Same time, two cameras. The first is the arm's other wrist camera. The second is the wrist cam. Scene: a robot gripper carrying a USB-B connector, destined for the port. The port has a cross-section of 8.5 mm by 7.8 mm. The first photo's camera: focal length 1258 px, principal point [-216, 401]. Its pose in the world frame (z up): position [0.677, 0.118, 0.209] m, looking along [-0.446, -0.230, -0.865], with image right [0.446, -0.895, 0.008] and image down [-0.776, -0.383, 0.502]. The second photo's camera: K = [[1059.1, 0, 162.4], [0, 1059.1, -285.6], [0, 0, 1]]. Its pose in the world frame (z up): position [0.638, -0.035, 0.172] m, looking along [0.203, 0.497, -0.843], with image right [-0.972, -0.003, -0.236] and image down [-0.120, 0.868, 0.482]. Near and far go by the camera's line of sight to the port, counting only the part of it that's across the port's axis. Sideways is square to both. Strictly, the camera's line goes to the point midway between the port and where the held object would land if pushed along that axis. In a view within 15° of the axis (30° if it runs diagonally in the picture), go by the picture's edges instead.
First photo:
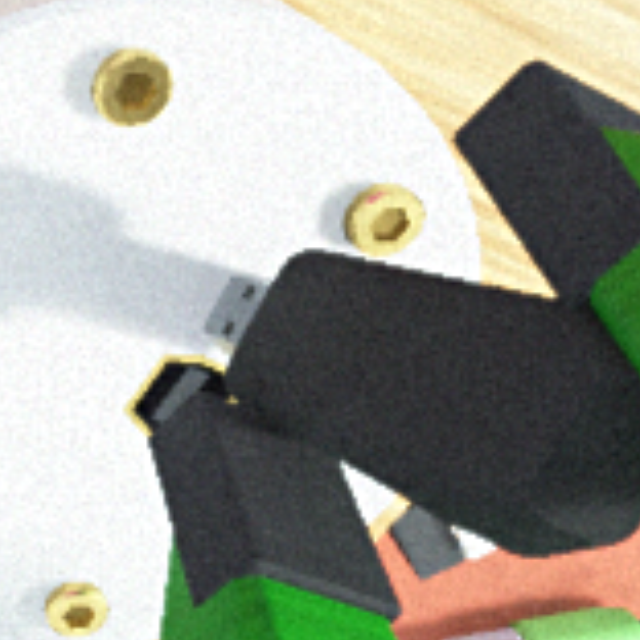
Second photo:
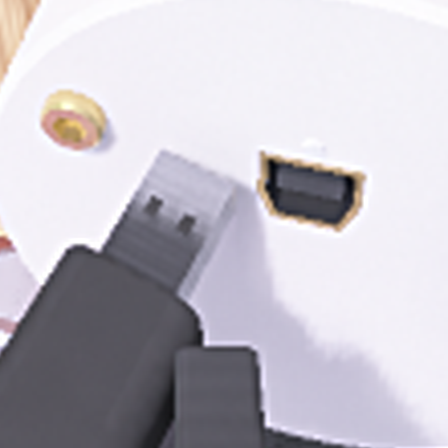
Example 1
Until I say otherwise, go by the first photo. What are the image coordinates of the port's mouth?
[182, 400]
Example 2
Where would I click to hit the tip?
[250, 318]
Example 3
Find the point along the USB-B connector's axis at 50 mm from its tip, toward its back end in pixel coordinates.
[608, 456]
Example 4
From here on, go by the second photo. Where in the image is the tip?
[200, 184]
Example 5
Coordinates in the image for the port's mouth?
[309, 193]
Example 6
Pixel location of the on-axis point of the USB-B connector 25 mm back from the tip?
[55, 442]
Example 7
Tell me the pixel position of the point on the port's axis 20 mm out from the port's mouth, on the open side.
[279, 407]
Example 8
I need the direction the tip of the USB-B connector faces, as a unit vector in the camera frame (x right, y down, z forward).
[0.50, -0.54, 0.68]
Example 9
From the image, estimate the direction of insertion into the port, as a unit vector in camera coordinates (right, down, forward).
[0.24, -0.48, 0.84]
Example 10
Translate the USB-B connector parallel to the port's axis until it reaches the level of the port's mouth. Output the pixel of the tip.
[203, 173]
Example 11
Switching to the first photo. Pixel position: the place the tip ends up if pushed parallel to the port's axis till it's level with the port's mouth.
[245, 312]
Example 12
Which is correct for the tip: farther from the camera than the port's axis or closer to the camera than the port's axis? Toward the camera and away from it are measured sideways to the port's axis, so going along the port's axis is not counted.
Closer
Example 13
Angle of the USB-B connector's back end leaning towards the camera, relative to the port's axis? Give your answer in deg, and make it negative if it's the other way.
14.3
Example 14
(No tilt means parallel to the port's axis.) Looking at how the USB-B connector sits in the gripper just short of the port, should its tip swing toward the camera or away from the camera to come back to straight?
Its tip should swing 14.3° toward the camera.
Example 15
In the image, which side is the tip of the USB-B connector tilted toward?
Left
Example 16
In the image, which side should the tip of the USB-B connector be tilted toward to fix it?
Right
